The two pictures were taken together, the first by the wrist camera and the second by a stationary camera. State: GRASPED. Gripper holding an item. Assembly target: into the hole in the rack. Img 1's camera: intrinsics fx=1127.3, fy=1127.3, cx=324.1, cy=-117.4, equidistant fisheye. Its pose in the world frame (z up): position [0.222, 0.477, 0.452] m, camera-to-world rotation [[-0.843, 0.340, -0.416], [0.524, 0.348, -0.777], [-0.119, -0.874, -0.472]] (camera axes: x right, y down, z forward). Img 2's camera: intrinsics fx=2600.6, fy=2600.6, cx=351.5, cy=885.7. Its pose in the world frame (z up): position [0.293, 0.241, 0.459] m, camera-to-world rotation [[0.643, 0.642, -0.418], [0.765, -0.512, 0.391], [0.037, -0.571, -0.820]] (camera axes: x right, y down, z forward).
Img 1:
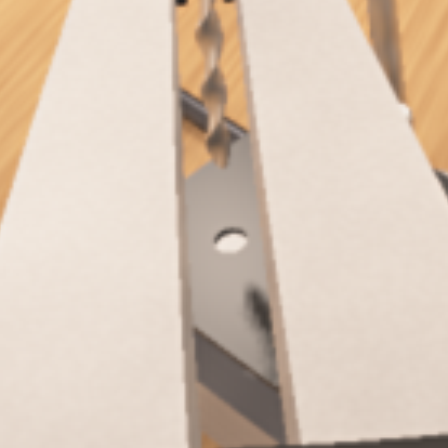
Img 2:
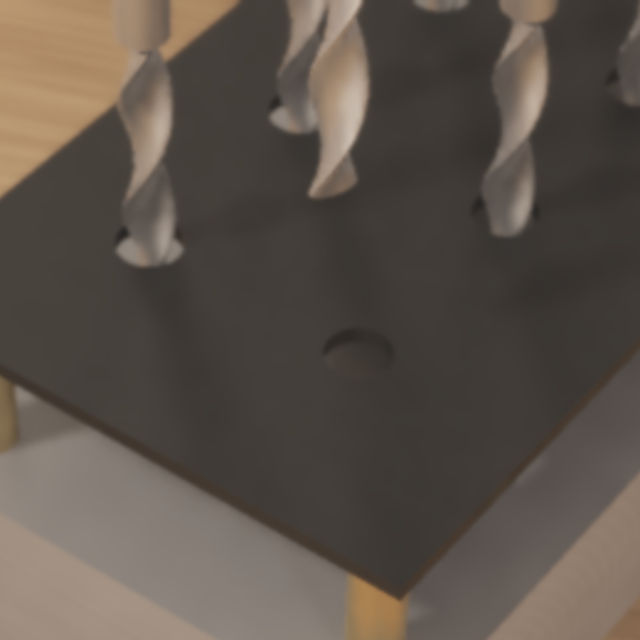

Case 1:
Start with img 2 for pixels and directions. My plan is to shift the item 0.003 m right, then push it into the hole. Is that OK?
Not yet. Swing the item's tail end 6.9 degrees towards the camera, pivoting on its bottom. Then make that move, and guide it straight in.
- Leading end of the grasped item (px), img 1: [218, 160]
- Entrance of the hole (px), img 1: [230, 240]
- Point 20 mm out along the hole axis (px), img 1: [209, 155]
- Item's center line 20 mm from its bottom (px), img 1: [211, 66]
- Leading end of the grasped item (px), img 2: [333, 186]
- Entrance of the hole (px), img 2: [358, 353]
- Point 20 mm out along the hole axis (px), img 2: [369, 153]
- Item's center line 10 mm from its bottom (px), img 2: [339, 66]
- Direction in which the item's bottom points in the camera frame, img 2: [-0.05, 0.67, 0.74]
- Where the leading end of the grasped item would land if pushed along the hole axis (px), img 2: [326, 349]
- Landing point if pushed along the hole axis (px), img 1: [235, 229]
